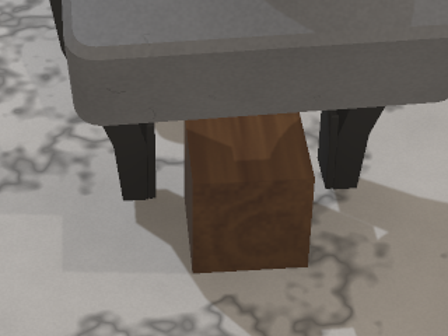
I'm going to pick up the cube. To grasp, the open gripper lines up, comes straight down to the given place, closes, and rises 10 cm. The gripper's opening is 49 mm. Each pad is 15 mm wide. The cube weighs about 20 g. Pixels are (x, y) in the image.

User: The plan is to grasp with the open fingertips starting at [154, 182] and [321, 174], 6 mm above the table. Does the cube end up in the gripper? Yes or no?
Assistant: Yes
